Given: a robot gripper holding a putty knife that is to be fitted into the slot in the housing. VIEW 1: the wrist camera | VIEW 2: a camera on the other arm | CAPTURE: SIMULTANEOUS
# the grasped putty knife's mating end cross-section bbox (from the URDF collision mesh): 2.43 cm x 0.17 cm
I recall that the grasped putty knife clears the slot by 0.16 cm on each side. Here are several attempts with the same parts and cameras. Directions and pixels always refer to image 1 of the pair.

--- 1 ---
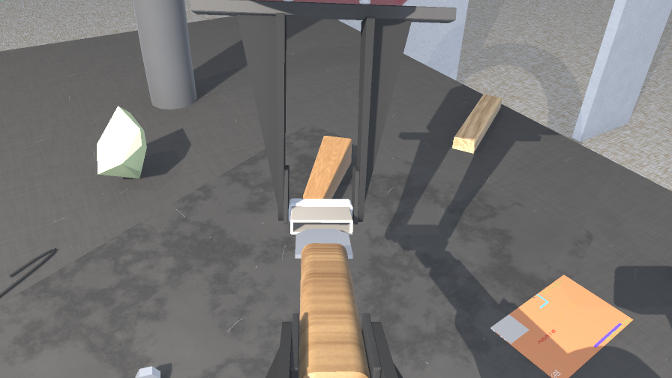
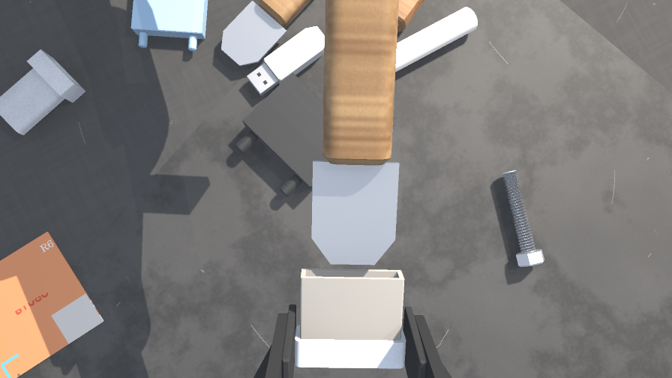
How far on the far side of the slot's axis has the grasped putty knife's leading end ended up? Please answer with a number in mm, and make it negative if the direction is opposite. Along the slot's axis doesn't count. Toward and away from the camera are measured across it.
0.0
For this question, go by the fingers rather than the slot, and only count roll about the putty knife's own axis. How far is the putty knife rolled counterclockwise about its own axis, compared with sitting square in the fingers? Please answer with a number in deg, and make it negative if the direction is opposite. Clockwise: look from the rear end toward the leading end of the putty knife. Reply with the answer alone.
0
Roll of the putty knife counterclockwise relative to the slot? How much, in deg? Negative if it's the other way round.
0
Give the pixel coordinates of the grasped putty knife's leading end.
(321, 229)
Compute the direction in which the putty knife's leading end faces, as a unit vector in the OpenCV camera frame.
[-0.06, -0.30, 0.95]

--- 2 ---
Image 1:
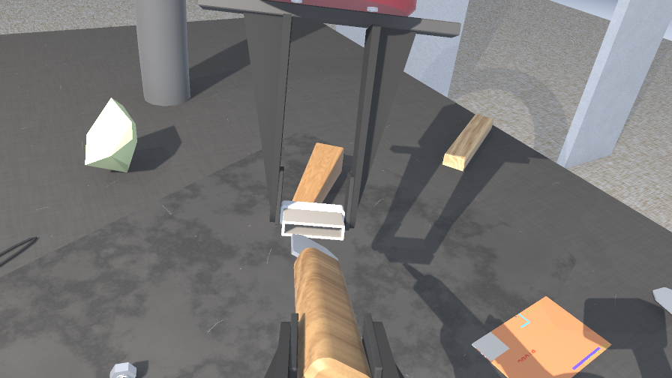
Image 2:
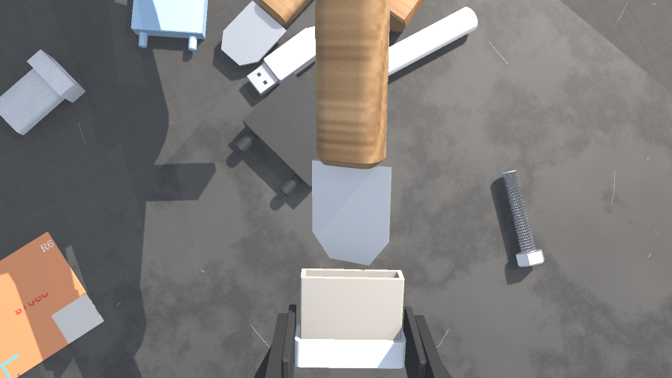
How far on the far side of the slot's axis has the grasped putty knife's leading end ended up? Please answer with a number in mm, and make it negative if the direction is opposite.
+5.1
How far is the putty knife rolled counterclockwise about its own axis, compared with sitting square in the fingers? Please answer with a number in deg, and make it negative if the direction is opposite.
-30
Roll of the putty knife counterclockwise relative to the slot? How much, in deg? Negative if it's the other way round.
-26
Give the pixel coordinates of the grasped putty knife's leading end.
(313, 242)
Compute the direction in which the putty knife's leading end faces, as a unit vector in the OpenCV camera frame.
[-0.09, -0.23, 0.97]

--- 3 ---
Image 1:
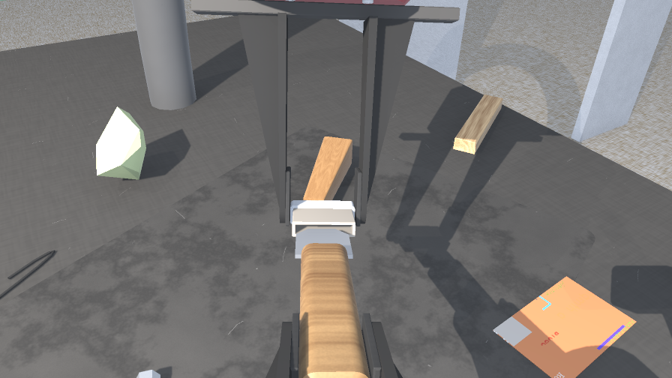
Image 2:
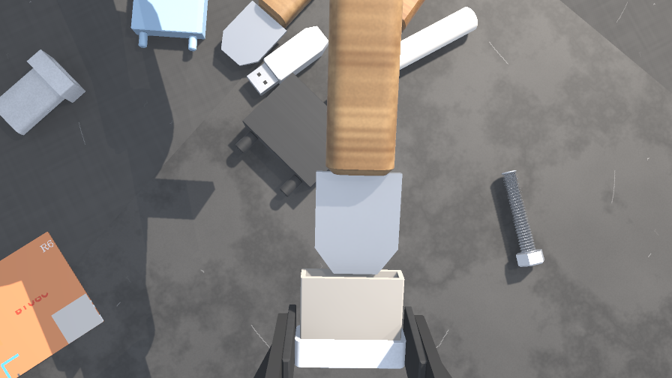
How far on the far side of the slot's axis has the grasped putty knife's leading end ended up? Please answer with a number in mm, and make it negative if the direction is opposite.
-0.1
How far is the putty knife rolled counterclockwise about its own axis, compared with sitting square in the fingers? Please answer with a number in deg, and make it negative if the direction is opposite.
0
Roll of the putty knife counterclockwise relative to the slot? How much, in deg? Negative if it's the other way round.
0
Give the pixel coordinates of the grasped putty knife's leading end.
(321, 229)
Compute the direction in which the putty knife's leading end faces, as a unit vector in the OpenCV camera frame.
[-0.06, -0.30, 0.95]

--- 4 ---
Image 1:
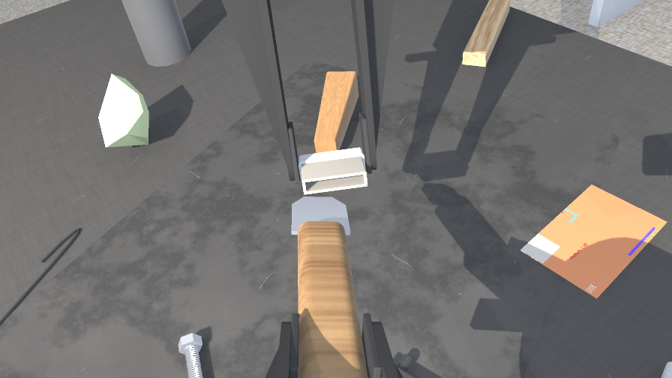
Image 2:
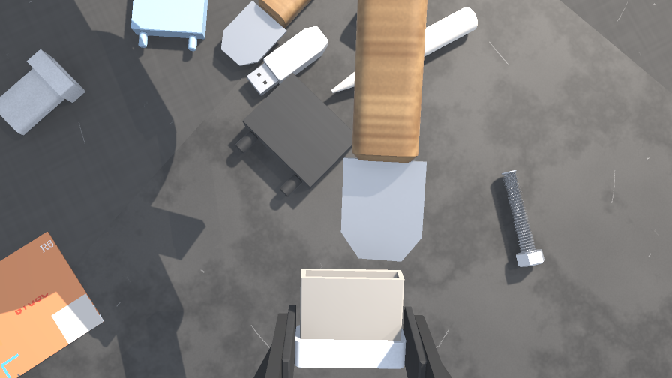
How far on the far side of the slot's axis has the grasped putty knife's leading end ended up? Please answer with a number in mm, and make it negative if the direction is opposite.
+4.9
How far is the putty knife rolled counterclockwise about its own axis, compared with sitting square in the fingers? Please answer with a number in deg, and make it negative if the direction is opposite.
-1
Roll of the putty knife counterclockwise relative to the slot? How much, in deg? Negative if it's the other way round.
-10
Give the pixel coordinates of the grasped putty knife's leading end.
(318, 197)
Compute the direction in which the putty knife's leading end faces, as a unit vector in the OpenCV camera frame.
[-0.07, -0.47, 0.88]

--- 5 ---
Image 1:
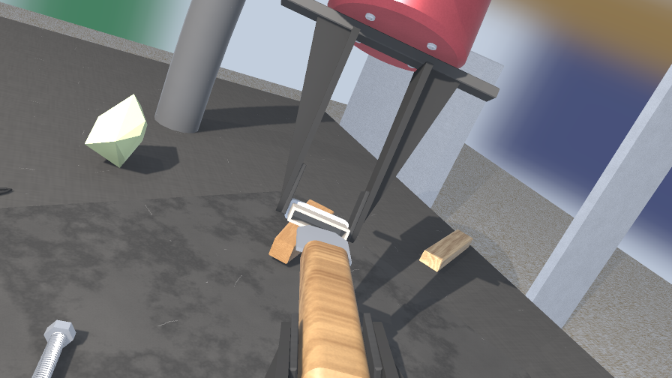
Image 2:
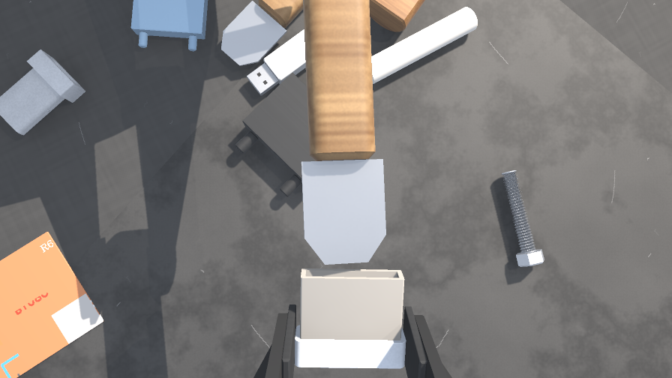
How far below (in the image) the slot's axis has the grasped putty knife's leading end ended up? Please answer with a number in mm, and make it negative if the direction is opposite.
+1.5
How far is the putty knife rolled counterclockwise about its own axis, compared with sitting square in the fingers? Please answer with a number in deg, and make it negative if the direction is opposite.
-17
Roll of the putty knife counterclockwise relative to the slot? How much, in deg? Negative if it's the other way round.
+6
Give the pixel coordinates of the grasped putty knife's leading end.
(321, 229)
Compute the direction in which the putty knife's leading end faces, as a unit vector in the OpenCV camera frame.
[-0.06, -0.30, 0.95]

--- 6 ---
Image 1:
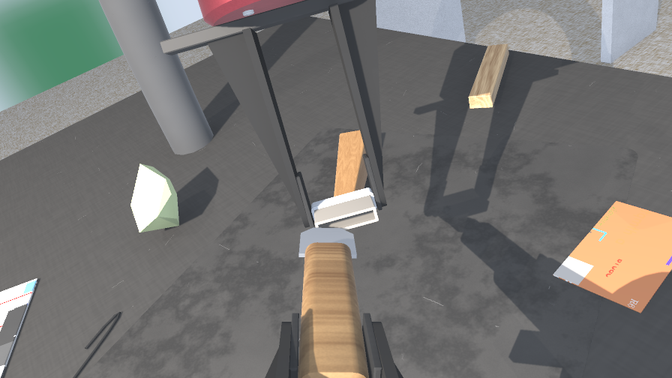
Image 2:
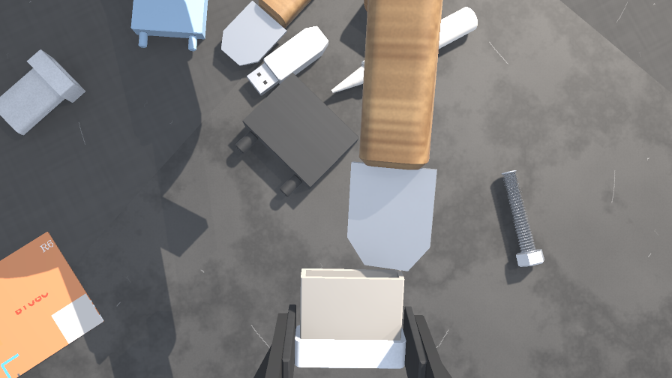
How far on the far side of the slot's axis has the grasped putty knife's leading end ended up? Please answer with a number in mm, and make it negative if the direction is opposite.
+1.0
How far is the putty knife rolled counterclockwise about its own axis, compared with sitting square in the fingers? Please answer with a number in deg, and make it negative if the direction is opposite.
0
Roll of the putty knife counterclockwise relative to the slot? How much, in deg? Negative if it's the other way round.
-17
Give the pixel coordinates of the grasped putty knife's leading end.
(326, 228)
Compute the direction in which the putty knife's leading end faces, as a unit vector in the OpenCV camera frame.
[-0.03, -0.30, 0.95]
